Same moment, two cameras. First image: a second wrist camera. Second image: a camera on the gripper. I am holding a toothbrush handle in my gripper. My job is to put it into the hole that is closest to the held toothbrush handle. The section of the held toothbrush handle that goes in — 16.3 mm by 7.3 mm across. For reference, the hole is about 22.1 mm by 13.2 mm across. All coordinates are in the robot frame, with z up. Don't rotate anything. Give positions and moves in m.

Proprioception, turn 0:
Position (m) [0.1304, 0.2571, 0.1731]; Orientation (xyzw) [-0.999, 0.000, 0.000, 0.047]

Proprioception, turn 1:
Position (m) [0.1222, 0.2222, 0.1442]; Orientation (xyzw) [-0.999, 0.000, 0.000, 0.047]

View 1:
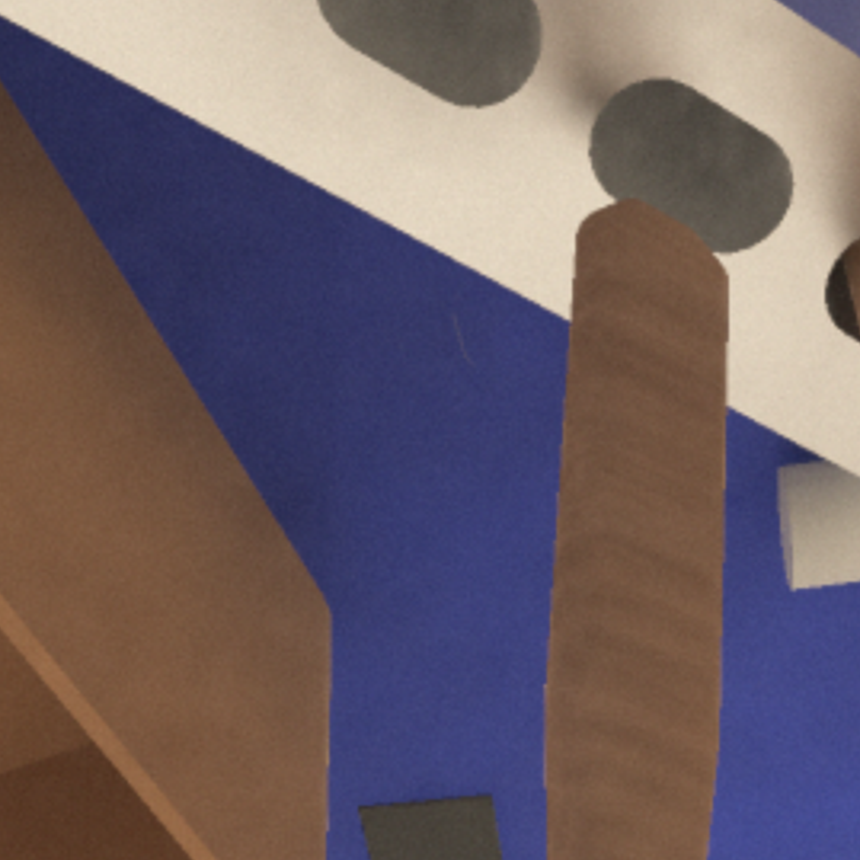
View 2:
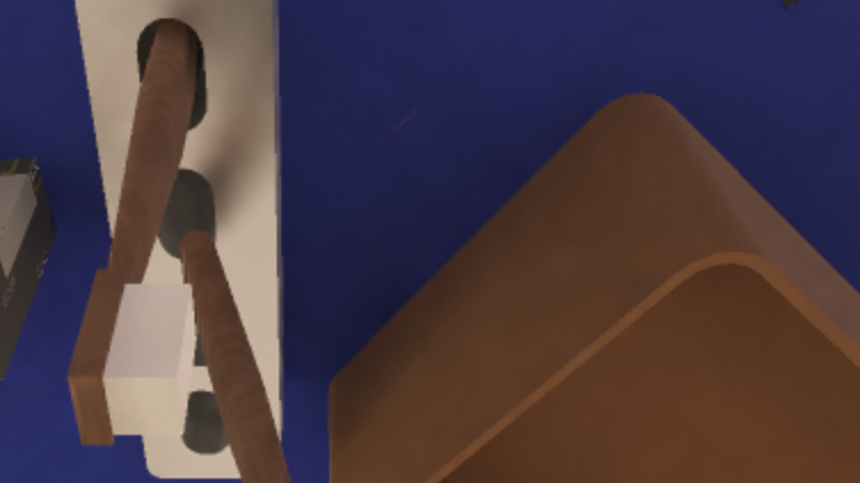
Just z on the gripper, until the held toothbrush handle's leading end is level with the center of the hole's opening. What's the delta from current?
[0.0000, 0.0000, -0.0103]
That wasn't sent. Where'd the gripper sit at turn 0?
[0.1304, 0.2571, 0.1731]
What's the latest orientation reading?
[-0.999, 0.000, 0.000, 0.047]
